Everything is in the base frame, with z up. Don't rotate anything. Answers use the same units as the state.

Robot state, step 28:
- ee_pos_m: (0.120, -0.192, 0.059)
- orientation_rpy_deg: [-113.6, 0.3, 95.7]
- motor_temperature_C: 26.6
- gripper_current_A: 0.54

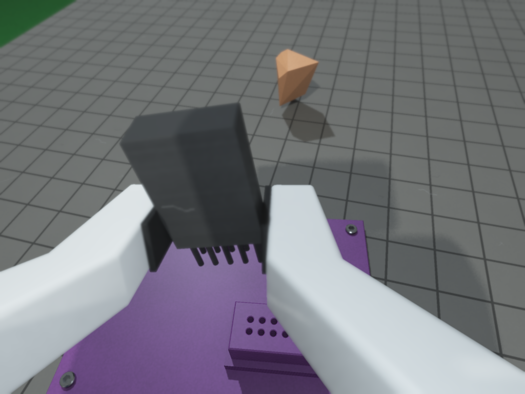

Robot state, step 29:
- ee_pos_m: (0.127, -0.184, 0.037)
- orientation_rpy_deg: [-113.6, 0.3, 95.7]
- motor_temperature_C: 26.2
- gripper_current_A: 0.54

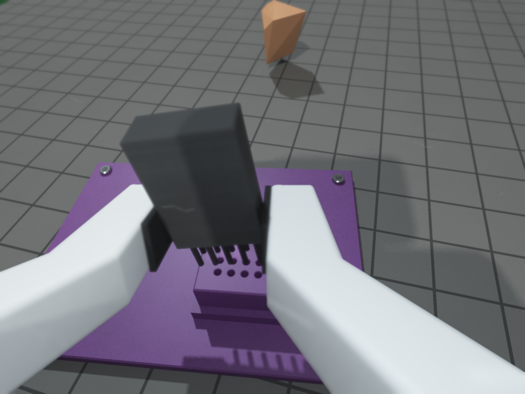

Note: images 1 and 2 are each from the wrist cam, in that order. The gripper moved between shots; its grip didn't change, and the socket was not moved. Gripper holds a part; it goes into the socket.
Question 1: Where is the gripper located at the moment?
(0.127, -0.184, 0.037)
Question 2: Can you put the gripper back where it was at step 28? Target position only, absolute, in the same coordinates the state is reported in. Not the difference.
(0.120, -0.192, 0.059)
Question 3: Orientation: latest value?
[-113.6, 0.3, 95.7]
